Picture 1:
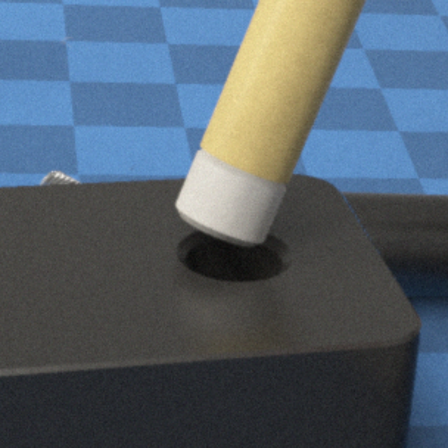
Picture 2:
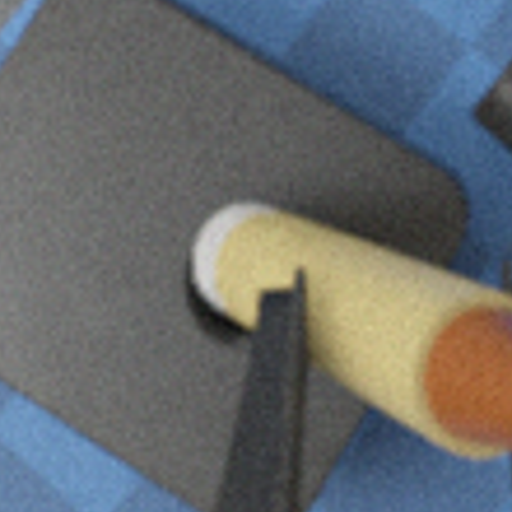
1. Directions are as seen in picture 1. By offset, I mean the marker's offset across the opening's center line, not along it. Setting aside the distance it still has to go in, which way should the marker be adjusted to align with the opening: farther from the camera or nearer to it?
Nearer
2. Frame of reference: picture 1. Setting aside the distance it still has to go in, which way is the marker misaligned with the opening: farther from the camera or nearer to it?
Farther
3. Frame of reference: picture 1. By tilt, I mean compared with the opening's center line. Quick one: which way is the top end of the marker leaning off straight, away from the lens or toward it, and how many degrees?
Away from the lens, 16°
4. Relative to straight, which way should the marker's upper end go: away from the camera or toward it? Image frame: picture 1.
Its upper end should go toward the camera.
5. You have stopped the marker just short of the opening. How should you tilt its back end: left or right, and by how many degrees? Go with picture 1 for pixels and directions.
Left, 19°
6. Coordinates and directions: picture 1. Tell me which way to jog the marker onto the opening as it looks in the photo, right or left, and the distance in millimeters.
Right, 2.5 millimeters
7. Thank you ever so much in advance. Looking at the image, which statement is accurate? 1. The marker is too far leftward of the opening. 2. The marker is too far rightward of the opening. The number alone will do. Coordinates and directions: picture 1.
1
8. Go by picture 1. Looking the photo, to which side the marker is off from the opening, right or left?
Left
